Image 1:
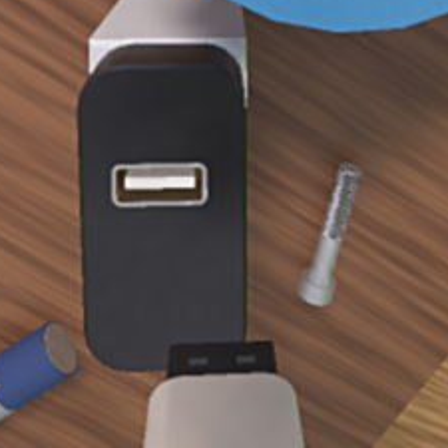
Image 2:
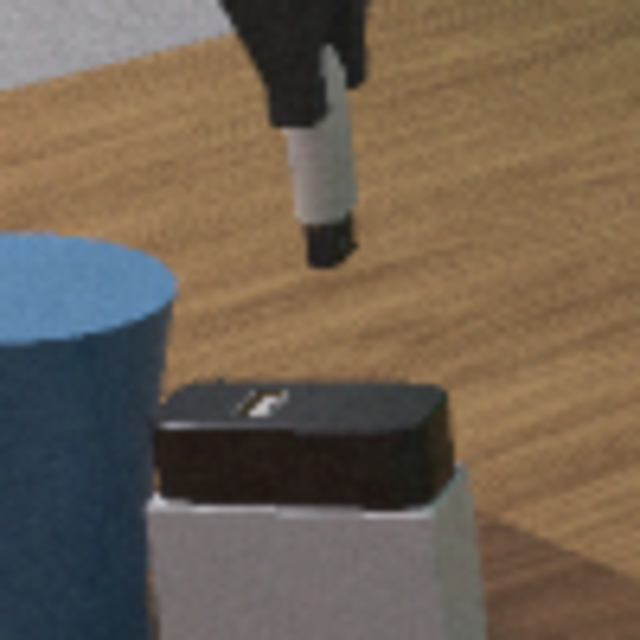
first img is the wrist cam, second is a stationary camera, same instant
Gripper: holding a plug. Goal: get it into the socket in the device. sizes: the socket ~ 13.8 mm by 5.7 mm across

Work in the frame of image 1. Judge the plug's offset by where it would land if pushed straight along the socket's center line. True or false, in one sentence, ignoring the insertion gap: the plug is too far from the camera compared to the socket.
True, it is too far from the camera.

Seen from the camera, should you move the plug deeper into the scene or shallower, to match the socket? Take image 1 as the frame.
Shallower

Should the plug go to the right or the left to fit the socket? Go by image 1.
It should go to the left.

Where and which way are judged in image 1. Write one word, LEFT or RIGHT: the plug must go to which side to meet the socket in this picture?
LEFT
